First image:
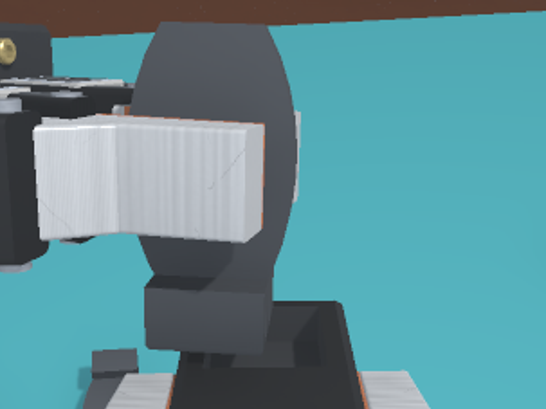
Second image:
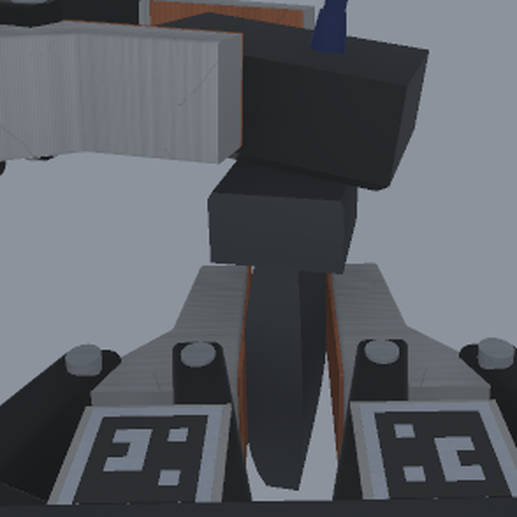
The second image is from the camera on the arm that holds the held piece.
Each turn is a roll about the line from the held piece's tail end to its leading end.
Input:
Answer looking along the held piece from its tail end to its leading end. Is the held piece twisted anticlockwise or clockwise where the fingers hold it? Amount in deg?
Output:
12° anticlockwise
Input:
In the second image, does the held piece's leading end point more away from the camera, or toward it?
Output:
Toward
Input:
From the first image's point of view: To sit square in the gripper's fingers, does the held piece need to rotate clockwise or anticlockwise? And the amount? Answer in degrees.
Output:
12° clockwise
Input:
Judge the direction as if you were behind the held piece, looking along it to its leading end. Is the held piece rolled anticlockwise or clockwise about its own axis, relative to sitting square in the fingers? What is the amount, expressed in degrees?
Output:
12° anticlockwise
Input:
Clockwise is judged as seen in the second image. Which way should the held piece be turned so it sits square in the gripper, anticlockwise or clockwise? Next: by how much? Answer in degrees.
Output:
12° anticlockwise
